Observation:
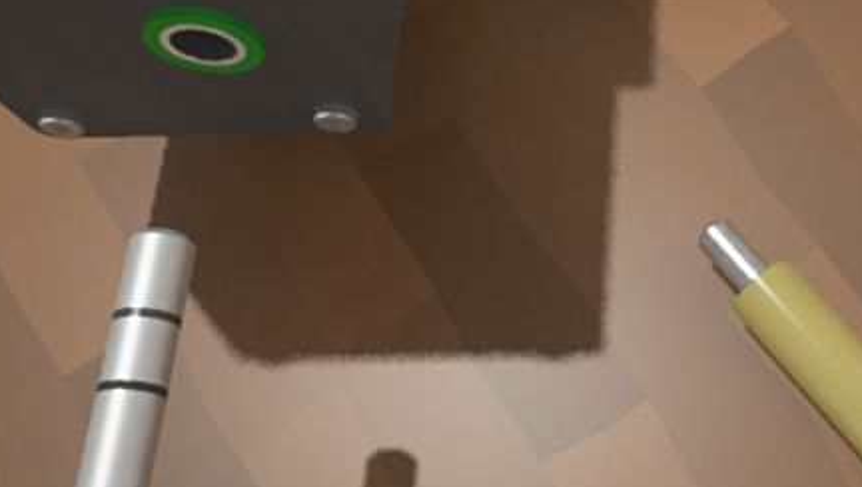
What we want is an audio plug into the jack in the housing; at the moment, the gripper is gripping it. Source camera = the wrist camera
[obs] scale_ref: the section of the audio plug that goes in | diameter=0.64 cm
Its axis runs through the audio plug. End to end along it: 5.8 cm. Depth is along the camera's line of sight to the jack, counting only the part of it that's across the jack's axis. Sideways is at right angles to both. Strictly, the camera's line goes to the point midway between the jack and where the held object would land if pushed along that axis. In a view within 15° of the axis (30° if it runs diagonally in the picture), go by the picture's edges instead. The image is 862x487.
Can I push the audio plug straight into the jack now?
Yes. It's lined up and straight, so slide it straight in.
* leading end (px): (165, 236)
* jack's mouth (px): (203, 45)
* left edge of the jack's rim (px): (168, 38)
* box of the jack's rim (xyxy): [168, 28, 237, 61]
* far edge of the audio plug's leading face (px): (163, 243)
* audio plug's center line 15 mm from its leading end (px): (136, 374)
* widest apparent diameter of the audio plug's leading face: 46 px
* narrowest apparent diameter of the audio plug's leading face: 15 px
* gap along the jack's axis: 2.3 cm
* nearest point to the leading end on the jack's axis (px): (163, 236)
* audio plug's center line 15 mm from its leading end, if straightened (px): (136, 374)
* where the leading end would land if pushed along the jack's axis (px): (204, 45)
